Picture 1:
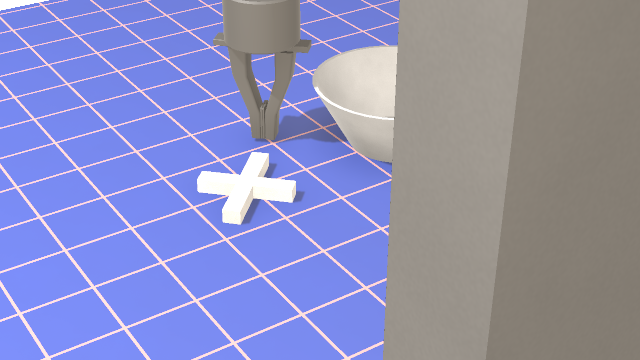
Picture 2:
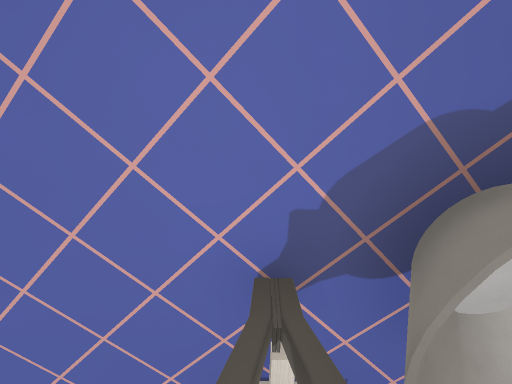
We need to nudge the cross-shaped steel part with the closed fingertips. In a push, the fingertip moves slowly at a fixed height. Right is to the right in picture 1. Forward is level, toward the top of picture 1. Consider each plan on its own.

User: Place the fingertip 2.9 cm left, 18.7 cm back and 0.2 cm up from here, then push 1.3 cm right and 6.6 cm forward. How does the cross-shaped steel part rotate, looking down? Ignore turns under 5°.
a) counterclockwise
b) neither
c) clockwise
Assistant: b

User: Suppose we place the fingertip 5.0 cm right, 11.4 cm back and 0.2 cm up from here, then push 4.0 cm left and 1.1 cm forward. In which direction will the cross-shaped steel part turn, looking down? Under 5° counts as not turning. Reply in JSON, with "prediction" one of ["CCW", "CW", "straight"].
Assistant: {"prediction": "straight"}

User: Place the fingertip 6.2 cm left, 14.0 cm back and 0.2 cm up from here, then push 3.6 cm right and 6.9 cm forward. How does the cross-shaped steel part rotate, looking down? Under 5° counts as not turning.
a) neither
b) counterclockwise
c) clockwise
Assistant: c

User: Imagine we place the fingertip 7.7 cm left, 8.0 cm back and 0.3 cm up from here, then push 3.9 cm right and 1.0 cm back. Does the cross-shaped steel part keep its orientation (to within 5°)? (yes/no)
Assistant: yes

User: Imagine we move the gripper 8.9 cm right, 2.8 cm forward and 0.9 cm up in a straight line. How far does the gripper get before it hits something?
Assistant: About 2.2 cm

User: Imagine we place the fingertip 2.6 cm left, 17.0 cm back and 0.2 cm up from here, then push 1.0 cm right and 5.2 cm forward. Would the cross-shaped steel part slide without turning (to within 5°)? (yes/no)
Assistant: yes

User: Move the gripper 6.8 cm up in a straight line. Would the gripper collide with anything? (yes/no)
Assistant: no

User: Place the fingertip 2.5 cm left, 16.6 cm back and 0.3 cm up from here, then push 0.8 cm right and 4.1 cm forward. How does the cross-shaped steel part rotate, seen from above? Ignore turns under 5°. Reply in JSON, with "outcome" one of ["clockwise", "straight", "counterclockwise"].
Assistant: {"outcome": "straight"}

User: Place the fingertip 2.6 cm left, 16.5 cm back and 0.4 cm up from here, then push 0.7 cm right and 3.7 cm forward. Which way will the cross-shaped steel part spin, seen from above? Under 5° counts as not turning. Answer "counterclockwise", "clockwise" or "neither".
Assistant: neither
